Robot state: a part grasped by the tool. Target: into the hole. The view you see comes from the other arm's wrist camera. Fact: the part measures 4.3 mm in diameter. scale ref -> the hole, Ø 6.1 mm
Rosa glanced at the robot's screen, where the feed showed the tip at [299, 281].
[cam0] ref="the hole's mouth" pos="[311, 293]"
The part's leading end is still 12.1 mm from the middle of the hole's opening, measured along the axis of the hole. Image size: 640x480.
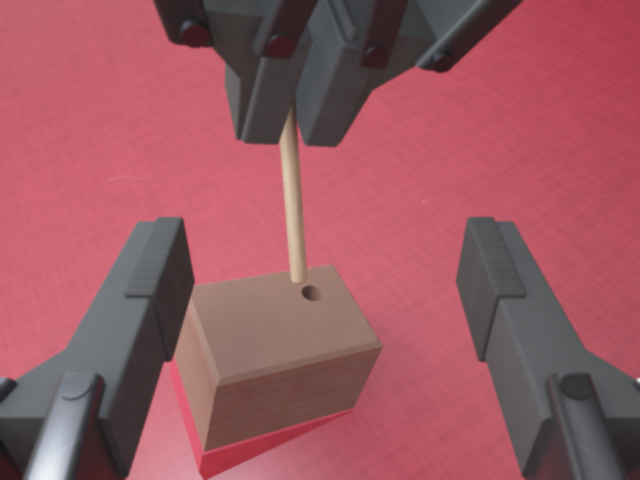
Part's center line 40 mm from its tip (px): [288, 124]
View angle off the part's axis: 65°
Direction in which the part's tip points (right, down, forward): [0.05, 0.94, 0.35]
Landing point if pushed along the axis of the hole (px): [290, 312]
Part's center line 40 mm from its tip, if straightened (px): [337, 150]

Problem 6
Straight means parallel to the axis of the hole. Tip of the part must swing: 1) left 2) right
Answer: 1

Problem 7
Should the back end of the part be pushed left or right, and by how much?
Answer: Right, 19°

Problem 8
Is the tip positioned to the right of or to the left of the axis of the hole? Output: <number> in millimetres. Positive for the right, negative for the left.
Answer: -4.2

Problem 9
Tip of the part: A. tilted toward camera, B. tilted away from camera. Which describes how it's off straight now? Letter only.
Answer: A

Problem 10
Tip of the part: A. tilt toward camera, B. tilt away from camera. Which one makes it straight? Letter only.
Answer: B

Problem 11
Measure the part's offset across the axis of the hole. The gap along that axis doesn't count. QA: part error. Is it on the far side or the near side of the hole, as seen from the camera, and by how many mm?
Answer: Near side, 9.4 mm
